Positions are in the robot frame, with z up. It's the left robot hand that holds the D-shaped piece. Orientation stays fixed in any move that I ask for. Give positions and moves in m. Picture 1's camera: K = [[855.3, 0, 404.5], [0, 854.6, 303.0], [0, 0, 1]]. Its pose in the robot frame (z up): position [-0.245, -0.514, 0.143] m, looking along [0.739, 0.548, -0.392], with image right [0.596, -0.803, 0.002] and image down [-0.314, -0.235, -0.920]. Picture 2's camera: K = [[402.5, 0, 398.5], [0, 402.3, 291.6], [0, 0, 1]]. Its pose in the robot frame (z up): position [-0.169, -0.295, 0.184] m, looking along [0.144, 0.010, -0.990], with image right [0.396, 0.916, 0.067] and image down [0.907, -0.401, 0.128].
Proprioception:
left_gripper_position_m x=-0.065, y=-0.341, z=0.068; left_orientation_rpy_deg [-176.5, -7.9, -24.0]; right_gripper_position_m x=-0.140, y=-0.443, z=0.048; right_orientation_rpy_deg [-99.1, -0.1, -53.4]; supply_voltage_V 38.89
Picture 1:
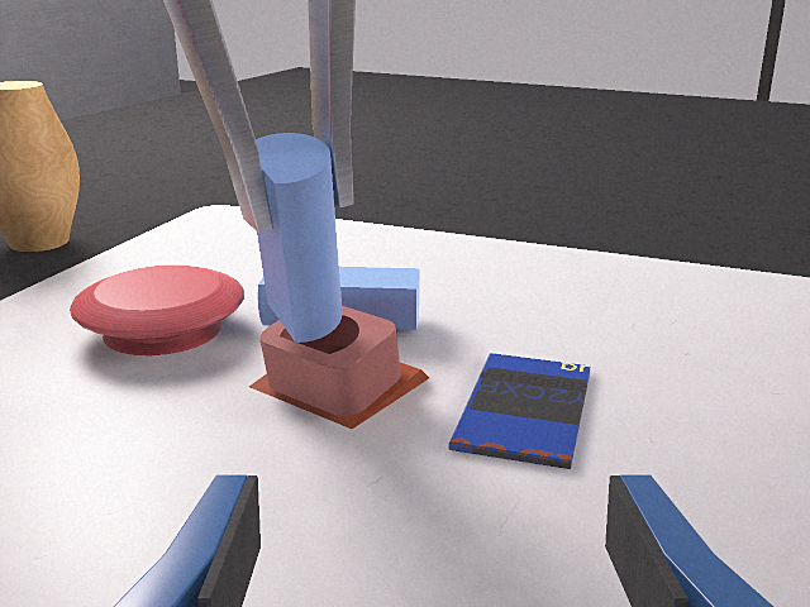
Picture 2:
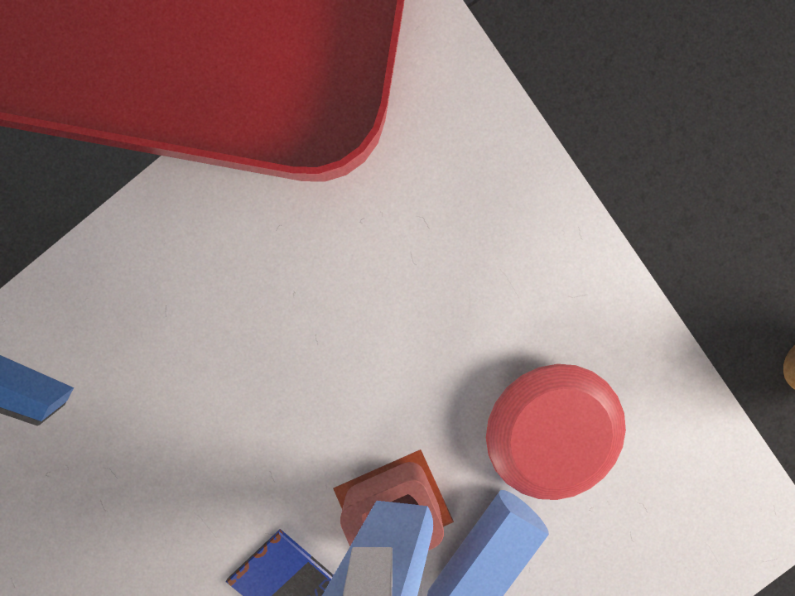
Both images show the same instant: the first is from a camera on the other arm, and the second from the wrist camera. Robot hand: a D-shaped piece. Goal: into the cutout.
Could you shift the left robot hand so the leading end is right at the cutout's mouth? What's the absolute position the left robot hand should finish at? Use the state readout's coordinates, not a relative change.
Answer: x=-0.062, y=-0.346, z=0.061

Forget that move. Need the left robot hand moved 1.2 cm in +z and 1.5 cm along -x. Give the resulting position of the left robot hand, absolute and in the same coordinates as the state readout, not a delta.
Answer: x=-0.080, y=-0.341, z=0.080
